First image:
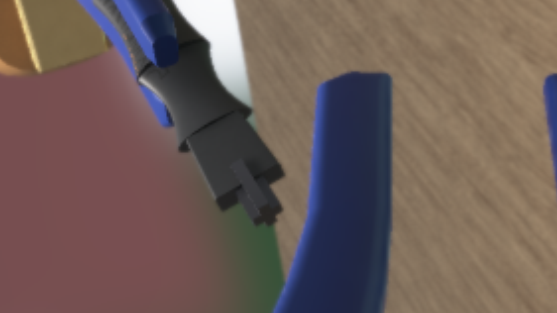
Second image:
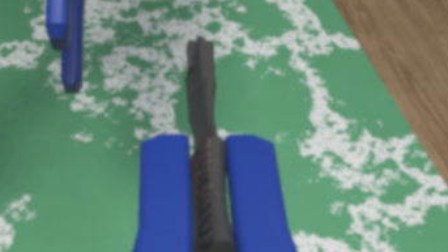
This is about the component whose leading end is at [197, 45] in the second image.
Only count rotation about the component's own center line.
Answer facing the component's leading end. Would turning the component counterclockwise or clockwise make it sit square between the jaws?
Clockwise

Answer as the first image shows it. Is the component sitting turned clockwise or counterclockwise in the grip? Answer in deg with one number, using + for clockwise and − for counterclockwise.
-14

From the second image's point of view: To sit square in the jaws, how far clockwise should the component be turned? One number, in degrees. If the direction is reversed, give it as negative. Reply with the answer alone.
-14

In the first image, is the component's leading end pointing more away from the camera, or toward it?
Toward
